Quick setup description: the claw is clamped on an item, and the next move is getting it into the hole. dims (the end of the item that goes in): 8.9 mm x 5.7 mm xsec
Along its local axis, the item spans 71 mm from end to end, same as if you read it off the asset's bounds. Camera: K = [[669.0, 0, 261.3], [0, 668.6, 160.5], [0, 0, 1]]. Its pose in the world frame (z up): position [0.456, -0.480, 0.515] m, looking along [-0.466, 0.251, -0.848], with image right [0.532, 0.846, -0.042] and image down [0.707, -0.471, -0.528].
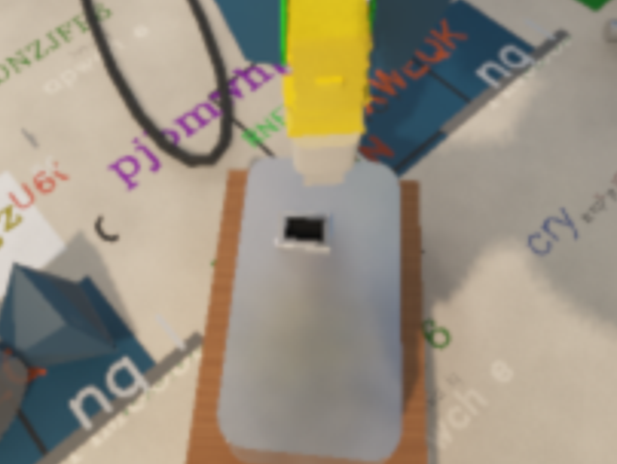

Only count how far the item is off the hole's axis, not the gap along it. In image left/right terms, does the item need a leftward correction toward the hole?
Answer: Yes

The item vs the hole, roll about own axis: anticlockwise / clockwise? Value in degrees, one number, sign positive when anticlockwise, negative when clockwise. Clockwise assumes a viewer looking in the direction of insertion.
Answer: 7

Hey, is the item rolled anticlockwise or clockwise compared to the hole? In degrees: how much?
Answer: 7° anticlockwise

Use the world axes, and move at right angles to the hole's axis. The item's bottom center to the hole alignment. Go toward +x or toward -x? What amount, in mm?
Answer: 4.3 mm +x

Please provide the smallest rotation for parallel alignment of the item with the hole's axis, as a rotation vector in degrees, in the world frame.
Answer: [-7, -8, 0]

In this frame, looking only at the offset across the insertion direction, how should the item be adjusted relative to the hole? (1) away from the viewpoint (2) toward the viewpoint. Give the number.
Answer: 2

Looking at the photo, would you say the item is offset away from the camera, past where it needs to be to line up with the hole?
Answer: Yes

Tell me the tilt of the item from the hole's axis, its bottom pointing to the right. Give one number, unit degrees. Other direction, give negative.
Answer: 1

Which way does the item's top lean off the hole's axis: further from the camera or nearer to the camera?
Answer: Nearer

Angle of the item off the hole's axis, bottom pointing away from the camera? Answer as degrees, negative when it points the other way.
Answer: 11

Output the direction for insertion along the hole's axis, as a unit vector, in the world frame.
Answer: [0.00, 0.00, -1.00]
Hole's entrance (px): x=304, y=229
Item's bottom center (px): x=322, y=177
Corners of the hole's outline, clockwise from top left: x=285, y=216, x=324, y=218, x=323, y=242, x=283, y=239
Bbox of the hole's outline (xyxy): [283, 216, 324, 242]
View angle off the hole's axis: 26°
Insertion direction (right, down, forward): [0.04, 0.53, 0.85]
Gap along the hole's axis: 11.5 mm
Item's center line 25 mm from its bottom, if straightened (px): x=326, y=115
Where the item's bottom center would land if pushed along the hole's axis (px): x=320, y=200
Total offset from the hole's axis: 9.0 mm
